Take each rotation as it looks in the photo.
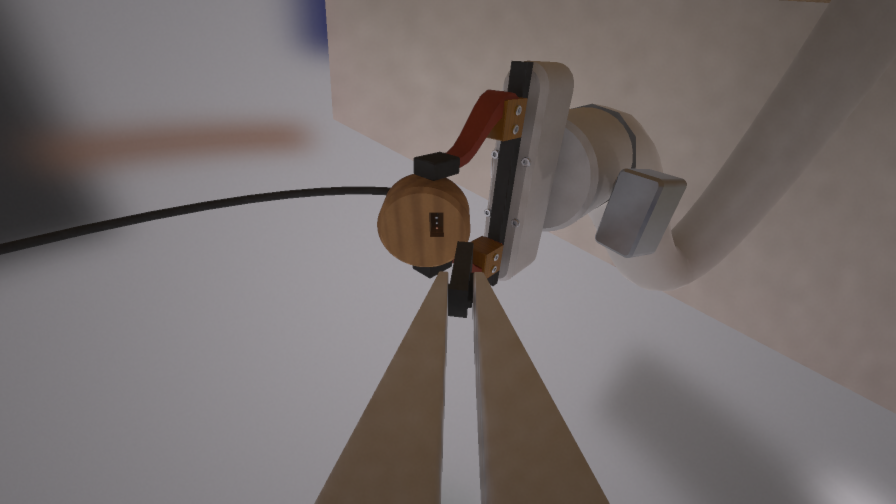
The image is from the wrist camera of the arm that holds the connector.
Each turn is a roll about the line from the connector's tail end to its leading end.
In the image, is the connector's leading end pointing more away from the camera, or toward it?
away
